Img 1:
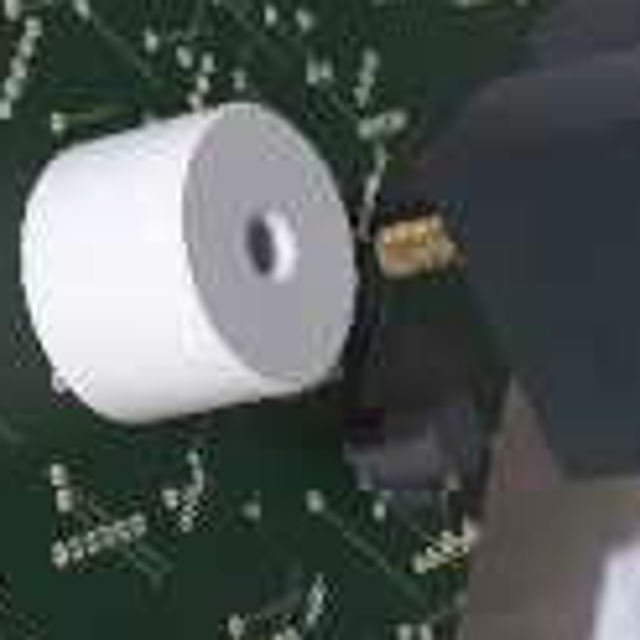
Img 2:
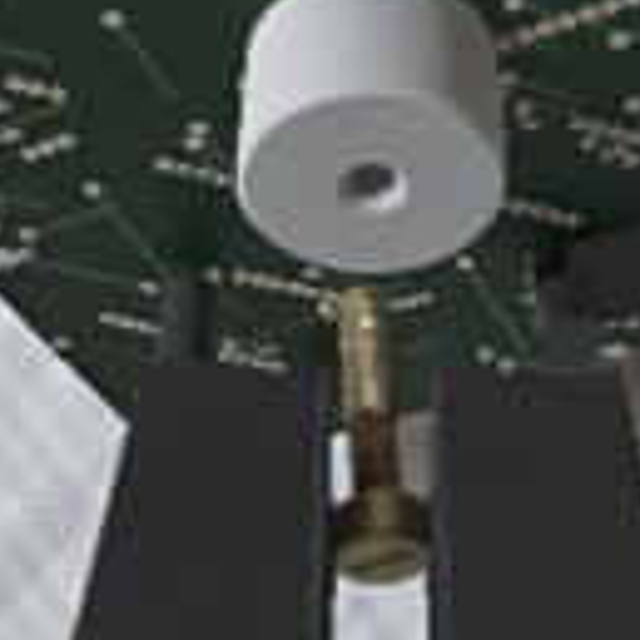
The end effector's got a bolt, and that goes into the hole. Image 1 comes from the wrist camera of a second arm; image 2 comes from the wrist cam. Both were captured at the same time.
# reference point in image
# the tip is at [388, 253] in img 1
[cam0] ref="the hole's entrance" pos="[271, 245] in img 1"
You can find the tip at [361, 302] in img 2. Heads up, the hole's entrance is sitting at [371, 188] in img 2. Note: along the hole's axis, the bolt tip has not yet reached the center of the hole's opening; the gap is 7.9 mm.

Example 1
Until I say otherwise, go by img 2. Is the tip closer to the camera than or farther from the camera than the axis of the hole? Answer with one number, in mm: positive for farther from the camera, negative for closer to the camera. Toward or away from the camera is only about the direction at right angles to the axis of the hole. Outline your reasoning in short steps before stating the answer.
Img 2: tip at [361, 302], hole at [371, 188]
Img 1: tip at [388, 253], hole at [271, 245]
Let g be the gap along the axis, d the offset away from img 2's camera, and s the offset to the right in img 2
s ≈ -0.6 mm
In img 2 it looks 7.1 mm out along the axis: 0.72 g + 0.69 d = 7.1
In img 1 it looks 2.1 mm across the axis (down is positive): 0.93 d - 0.36 s = 2.1
Solving: g = 7.9 mm, d = 2.0 mm
Answer: 2.0

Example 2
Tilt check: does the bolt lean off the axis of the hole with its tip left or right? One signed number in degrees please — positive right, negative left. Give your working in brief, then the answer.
Tip at [361, 302]
10 mm back along its center line: [372, 435]
If it were straight, that would be at [359, 435]
The difference has a component of 12.5 px right
At about 17.27 px/mm, that's 12.5 / 17.27 = 0.7 mm
Its tail end leans asin(0.7 / 10) = 4° that way, so its tip points left
Answer: -4

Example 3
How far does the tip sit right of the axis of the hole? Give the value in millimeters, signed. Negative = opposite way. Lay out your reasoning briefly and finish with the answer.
Tip at [361, 302], hole at [371, 188]
Gap along the axis ≈ 7.9 mm
Pushed straight in, it lands at [362, 209]
Its miss has a component of 9.2 px left
Scale that way ≈ 15.2 px/mm
Offset = 9.2 / 15.2 = 0.6 mm
Answer: -0.6
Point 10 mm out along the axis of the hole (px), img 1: [408, 212]
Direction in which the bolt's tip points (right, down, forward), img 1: [-0.85, 0.26, 0.46]
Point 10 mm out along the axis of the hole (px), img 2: [370, 307]
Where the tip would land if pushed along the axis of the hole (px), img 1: [280, 278]

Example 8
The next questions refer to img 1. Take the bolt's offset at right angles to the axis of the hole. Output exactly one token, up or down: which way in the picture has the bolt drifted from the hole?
down

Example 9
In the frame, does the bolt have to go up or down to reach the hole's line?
It has to go up in the frame.
